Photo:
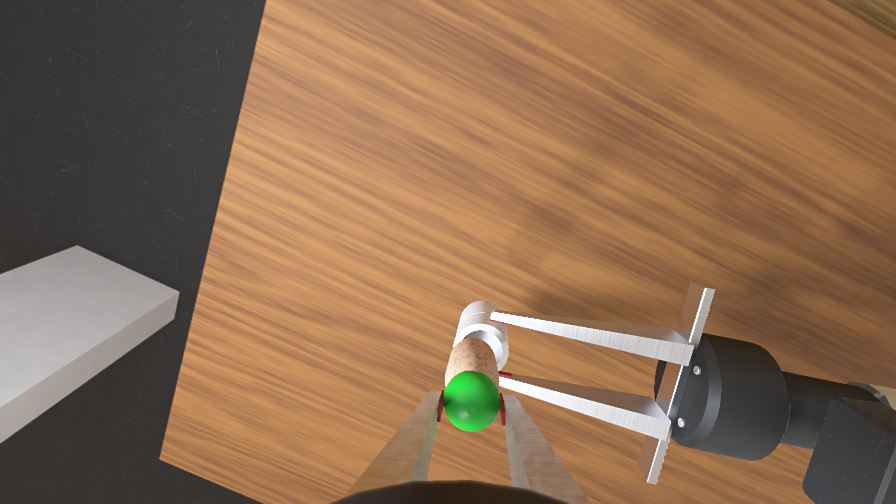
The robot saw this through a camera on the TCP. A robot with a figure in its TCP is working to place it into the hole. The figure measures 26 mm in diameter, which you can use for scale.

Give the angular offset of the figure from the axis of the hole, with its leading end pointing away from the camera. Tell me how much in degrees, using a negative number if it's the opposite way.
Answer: +10

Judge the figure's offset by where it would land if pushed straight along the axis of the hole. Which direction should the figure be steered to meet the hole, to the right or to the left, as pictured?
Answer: It should be steered to the right.

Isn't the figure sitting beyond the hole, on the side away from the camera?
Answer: No

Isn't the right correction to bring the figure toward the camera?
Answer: No

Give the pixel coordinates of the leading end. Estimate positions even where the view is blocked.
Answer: [472, 360]

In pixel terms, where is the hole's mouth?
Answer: [480, 350]

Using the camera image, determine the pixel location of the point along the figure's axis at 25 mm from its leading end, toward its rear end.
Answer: [472, 373]

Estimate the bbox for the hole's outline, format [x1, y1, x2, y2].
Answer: [459, 330, 502, 370]

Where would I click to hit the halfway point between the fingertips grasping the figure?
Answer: [471, 397]

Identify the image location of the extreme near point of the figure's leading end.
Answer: [474, 338]

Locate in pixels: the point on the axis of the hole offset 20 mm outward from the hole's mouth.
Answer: [479, 364]

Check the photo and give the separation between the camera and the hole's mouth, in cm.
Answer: 25.3 cm

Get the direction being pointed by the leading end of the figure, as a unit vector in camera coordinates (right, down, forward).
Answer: [0.07, 0.02, 1.00]

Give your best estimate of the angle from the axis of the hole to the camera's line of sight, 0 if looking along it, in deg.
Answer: 23°

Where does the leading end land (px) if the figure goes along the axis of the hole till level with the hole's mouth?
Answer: [474, 347]
